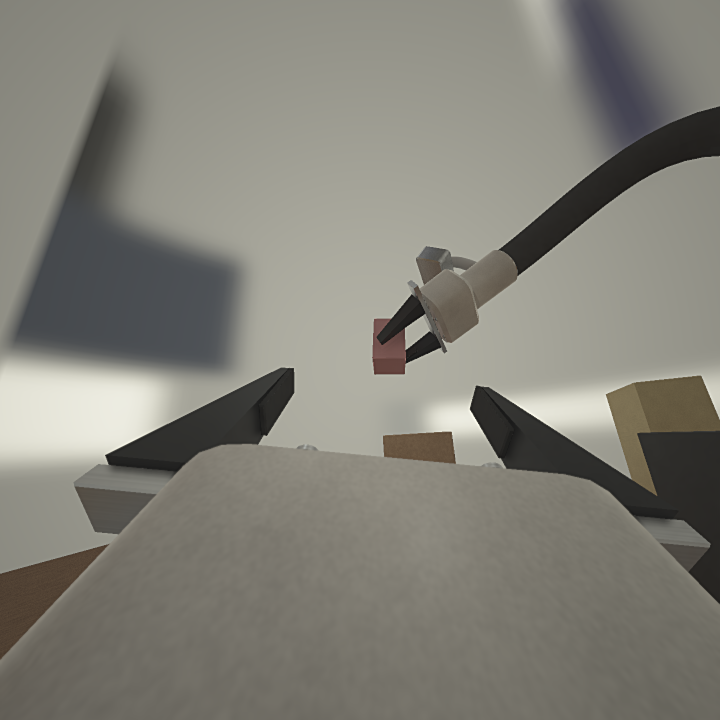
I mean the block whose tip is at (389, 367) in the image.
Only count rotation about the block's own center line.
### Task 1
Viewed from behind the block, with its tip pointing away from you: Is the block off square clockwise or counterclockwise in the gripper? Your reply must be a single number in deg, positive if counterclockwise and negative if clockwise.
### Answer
+23
